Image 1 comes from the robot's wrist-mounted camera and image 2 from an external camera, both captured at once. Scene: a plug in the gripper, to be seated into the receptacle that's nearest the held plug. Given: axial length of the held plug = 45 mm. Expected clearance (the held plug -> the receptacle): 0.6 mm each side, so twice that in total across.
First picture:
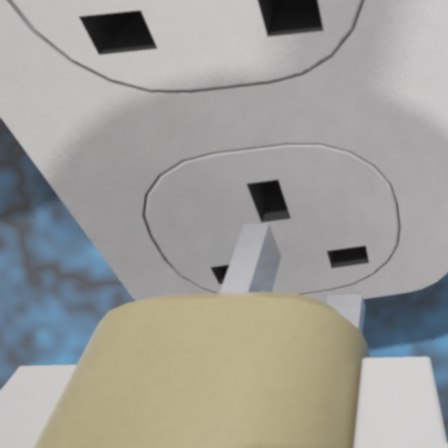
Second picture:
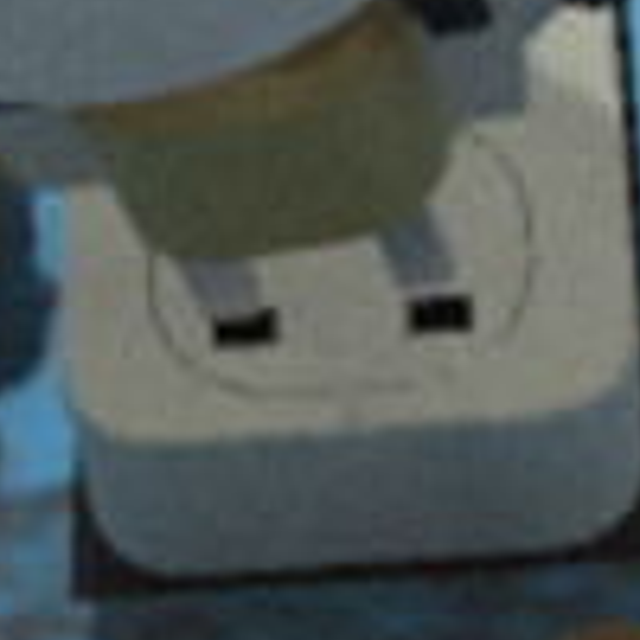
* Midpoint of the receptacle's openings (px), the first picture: [280, 231]
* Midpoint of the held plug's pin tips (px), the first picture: [275, 267]
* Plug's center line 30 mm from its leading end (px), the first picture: [227, 444]
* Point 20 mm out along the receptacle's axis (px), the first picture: [272, 323]
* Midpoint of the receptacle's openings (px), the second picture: [339, 252]
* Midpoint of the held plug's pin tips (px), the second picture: [328, 220]
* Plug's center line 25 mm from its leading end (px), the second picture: [271, 89]
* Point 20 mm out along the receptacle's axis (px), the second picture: [322, 147]
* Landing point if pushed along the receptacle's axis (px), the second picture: [334, 260]
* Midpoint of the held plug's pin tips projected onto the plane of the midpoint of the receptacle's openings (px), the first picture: [278, 235]
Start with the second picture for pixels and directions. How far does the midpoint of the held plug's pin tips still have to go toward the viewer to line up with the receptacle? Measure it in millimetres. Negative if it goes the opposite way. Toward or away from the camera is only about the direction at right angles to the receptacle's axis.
-0.9
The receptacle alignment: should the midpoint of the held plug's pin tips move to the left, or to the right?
Right
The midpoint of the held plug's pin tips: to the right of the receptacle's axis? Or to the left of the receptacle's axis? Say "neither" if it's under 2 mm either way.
neither
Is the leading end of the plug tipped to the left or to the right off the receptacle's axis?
Right
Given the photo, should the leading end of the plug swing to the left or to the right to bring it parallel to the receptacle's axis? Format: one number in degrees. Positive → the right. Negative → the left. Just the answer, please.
-9
